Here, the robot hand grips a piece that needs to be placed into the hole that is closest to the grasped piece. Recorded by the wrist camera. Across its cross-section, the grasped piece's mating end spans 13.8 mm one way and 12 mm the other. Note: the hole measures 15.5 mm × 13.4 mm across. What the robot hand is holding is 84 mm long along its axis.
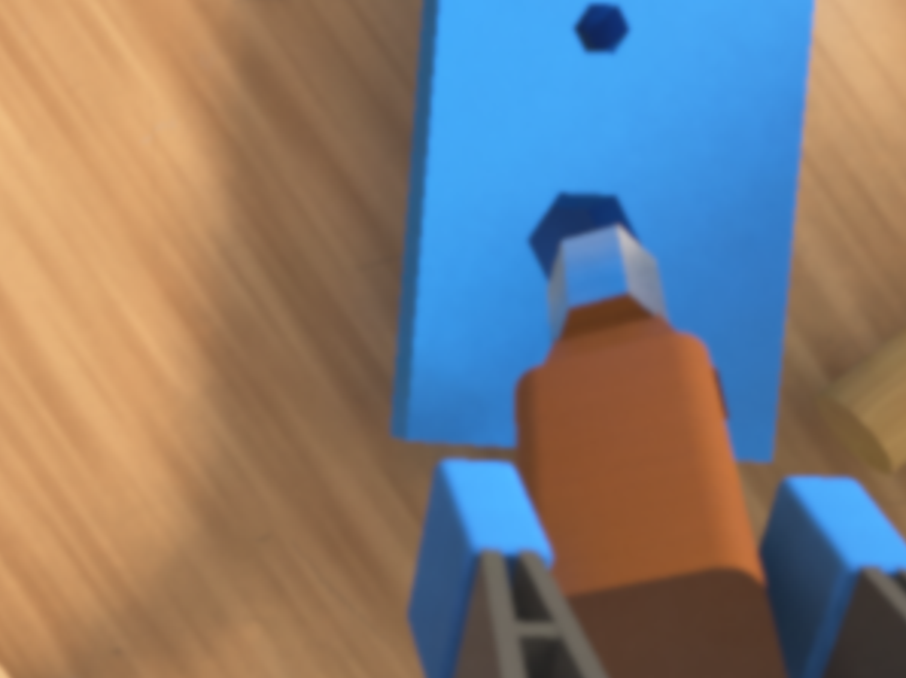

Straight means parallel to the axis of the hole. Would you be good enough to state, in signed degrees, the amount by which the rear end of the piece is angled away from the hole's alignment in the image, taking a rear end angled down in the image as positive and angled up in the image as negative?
+28°

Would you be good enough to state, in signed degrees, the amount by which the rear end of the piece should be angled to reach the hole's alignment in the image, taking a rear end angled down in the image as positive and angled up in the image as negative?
-28°

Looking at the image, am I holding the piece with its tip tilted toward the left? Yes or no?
No

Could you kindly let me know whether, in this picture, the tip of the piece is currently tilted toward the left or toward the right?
The tip is tilted toward the right.

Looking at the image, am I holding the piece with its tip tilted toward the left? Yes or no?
No

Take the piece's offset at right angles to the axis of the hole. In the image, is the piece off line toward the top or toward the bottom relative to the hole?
Toward the bottom

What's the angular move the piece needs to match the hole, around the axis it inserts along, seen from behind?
22 degrees clockwise
